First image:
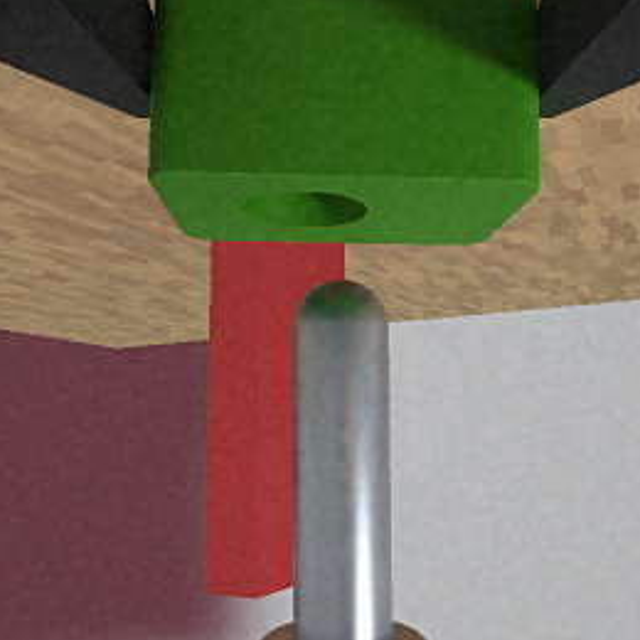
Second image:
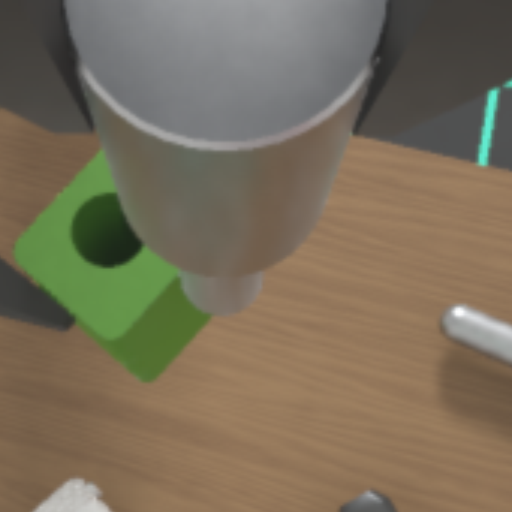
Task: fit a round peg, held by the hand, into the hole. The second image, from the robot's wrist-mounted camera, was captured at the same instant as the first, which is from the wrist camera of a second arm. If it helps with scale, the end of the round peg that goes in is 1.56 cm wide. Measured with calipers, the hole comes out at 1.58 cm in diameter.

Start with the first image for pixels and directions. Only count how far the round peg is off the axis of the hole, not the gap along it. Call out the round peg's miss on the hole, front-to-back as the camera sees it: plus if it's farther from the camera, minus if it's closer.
+25.8 mm
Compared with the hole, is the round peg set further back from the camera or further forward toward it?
Further back
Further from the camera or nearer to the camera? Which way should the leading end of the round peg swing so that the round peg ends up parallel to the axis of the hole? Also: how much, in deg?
3° further
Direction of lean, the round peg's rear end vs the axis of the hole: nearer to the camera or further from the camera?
further
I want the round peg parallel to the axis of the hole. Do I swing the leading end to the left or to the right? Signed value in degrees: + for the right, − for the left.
1
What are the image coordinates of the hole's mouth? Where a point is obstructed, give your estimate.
[304, 210]
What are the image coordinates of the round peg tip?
[340, 280]
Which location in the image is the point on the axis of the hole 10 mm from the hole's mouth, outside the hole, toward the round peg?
[303, 289]
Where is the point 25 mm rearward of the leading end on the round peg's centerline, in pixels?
[341, 436]
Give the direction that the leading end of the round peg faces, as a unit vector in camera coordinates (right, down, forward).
[-0.01, -1.00, 0.05]
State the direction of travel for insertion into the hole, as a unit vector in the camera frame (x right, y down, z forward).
[0.01, -1.00, 0.09]
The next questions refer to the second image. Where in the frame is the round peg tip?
[222, 284]
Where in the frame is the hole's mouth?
[109, 230]
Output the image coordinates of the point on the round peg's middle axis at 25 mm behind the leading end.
[222, 247]
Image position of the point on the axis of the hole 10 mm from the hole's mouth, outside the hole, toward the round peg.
[100, 213]
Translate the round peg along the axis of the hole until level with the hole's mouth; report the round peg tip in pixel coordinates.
[222, 289]
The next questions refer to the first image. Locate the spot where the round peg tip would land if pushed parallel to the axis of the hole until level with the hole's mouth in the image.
[340, 256]
